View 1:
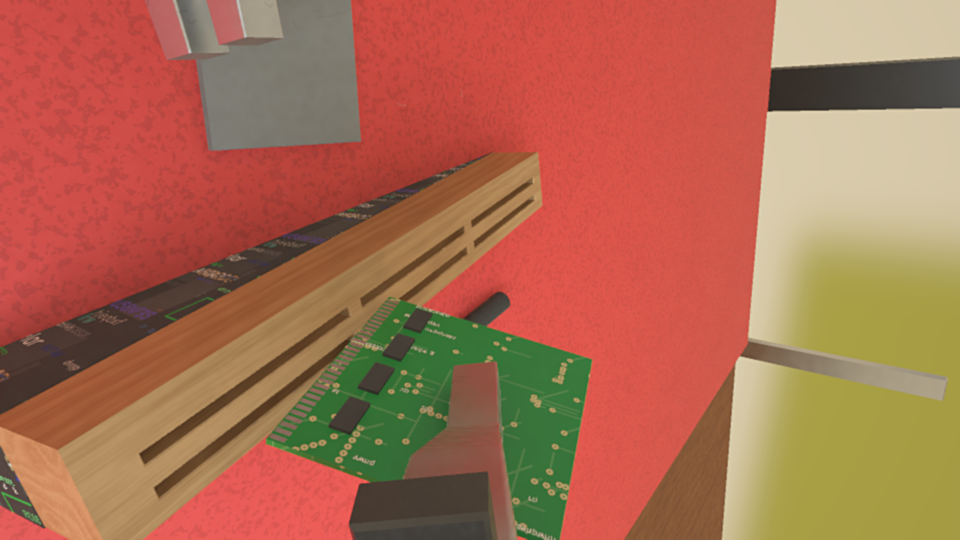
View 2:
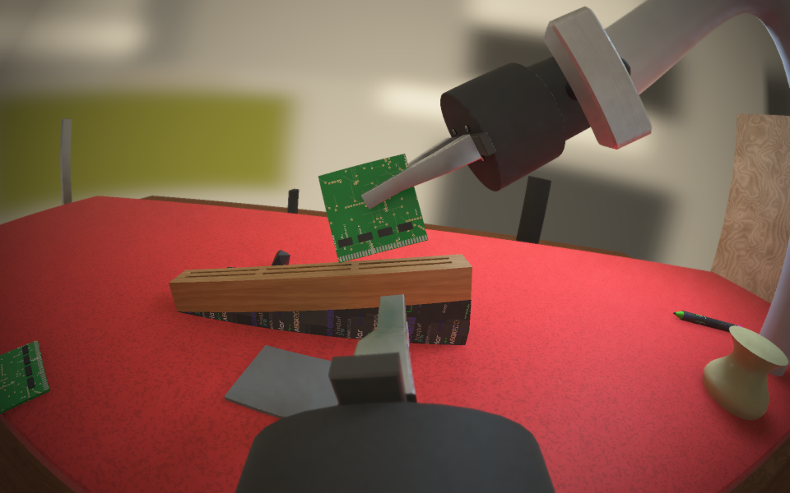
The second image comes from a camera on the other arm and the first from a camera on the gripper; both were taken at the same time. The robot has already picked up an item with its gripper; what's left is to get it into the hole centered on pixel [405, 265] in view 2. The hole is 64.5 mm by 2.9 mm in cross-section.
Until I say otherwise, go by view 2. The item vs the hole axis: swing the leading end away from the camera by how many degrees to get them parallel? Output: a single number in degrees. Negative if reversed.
18
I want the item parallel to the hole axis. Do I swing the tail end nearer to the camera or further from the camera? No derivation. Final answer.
Nearer
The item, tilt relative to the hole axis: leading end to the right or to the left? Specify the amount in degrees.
12° right
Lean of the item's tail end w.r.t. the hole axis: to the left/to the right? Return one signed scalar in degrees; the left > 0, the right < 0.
12
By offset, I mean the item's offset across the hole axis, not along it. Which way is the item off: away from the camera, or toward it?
away
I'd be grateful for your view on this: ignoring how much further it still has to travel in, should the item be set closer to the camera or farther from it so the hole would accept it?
closer
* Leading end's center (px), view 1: (338, 356)
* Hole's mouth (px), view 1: (265, 371)
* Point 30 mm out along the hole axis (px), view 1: (363, 393)
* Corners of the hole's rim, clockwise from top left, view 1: (140, 453), (348, 307), (350, 316), (145, 465)
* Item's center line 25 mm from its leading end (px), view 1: (429, 386)
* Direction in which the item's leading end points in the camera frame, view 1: [-0.95, -0.28, 0.16]
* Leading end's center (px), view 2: (383, 251)
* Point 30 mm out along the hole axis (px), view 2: (404, 222)
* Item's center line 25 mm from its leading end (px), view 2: (374, 216)
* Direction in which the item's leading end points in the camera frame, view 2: [0.25, 0.97, -0.01]
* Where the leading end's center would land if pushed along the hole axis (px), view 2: (384, 265)
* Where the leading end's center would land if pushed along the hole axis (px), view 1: (309, 351)
